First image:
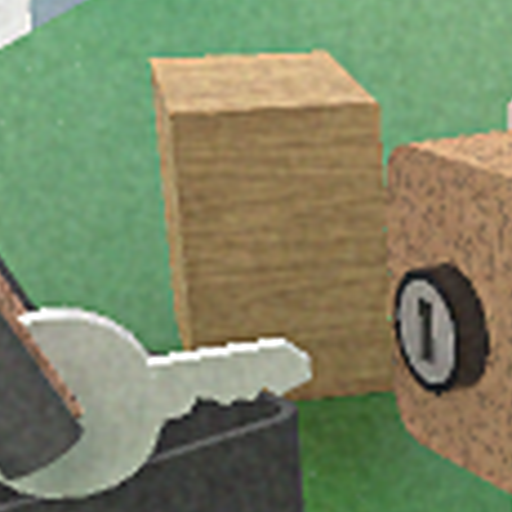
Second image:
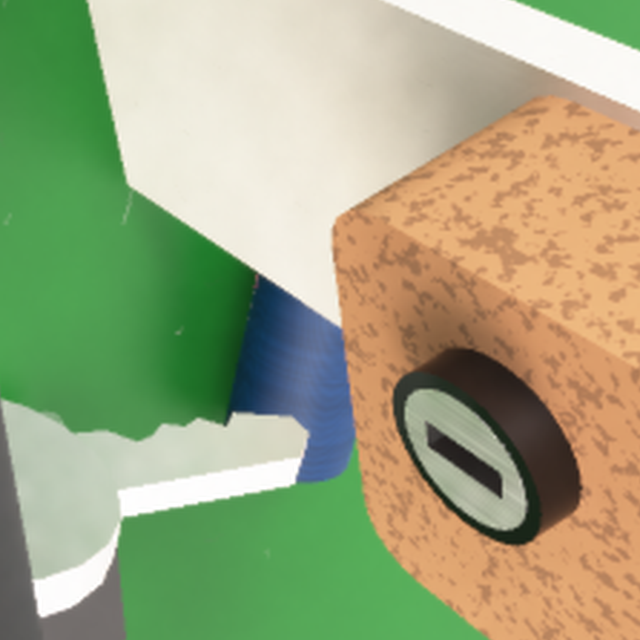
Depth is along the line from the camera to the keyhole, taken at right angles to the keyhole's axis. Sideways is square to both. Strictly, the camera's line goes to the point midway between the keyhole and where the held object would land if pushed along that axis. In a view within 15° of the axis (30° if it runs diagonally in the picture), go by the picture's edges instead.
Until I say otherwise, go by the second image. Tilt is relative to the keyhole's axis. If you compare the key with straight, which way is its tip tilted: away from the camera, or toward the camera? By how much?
Away from the camera, 15 degrees

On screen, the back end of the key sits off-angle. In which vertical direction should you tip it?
Down

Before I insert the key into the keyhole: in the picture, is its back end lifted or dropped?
Lifted

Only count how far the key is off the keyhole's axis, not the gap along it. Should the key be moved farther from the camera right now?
Yes

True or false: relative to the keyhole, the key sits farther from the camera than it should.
False

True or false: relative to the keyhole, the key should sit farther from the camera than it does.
True

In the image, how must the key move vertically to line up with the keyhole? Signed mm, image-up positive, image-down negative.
-9 mm

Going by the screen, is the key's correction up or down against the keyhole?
The correction is down on the screen.
